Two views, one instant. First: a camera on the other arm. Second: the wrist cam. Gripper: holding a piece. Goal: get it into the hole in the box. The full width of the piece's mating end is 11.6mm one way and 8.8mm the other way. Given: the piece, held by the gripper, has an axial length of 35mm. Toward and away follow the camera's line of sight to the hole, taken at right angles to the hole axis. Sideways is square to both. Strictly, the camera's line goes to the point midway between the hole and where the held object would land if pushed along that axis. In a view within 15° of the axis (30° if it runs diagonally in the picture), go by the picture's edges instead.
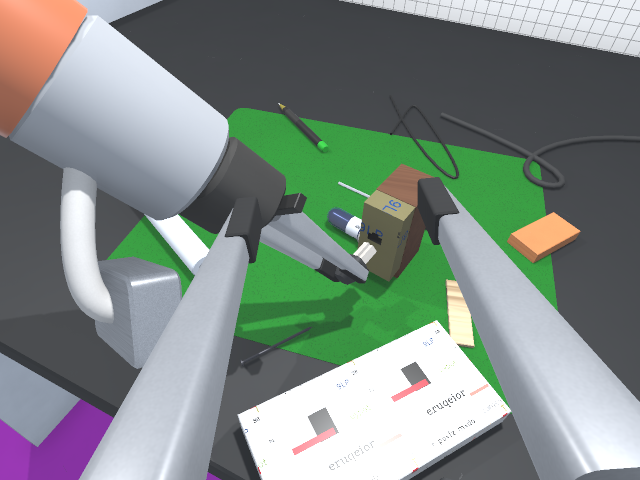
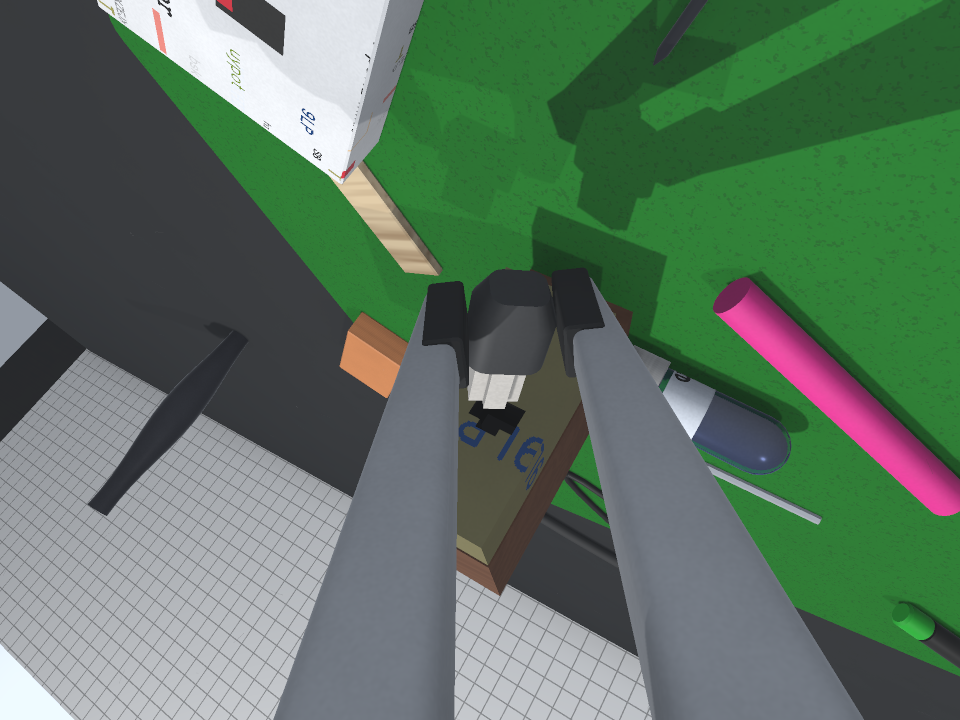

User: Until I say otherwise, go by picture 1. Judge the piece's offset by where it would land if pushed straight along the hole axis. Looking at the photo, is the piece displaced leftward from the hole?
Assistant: No
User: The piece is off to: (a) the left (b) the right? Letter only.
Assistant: b
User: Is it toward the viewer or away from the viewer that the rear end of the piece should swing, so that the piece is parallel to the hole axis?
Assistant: Toward
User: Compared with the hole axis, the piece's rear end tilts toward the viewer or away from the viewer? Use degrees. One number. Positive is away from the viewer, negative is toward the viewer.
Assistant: 17
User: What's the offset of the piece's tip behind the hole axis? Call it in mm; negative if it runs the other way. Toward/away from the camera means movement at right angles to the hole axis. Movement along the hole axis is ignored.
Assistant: 0.6
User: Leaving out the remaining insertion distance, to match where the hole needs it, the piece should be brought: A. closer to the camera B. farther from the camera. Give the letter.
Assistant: A
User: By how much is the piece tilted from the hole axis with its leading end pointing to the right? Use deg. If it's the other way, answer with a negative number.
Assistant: 0
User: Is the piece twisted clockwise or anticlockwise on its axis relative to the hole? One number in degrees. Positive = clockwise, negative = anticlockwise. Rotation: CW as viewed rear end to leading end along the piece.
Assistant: -34
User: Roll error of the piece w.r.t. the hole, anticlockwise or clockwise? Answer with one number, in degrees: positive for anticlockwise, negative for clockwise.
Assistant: 34
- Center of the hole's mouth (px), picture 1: [374, 238]
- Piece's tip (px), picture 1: [370, 247]
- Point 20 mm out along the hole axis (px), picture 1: [361, 253]
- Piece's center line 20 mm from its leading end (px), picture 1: [353, 265]
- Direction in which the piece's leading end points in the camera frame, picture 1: [0.65, -0.69, 0.31]
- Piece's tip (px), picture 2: [491, 390]
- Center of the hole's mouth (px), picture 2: [497, 412]
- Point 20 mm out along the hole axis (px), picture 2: [490, 375]
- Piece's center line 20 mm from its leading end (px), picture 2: [506, 335]
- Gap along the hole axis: 8.9 mm
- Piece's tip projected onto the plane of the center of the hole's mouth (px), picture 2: [494, 405]
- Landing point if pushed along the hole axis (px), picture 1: [375, 240]
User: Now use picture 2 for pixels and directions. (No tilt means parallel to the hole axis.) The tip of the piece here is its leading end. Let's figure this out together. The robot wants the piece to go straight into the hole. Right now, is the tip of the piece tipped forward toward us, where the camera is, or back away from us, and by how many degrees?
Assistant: Forward toward us, 8 degrees.
